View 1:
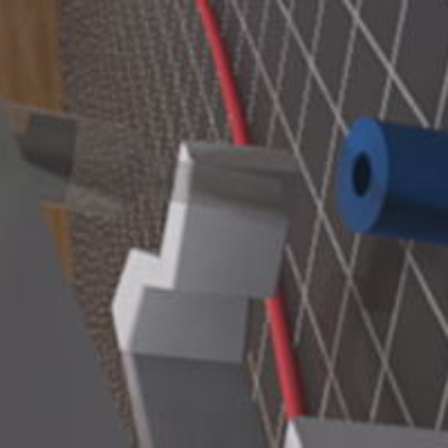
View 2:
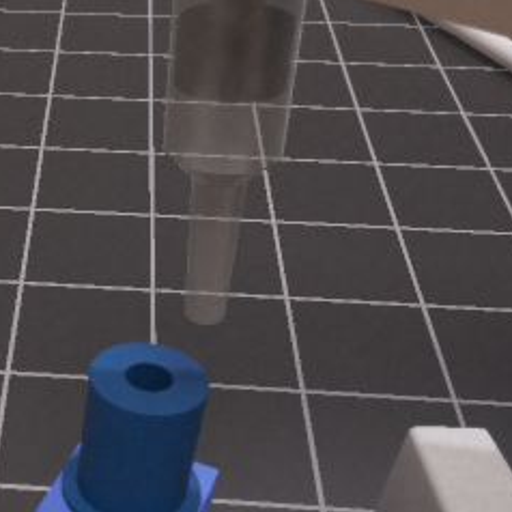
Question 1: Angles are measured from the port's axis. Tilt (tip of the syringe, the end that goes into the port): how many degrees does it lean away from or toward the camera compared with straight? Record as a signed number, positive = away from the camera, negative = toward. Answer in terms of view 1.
-4°
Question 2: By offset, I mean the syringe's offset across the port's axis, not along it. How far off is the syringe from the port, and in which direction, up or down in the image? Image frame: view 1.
4.9 mm down
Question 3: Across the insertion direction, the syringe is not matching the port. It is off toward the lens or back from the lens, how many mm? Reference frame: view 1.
Toward the lens, 2.5 mm.
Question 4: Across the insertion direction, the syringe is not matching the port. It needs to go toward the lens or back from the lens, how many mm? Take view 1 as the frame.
Back from the lens, 2.5 mm.
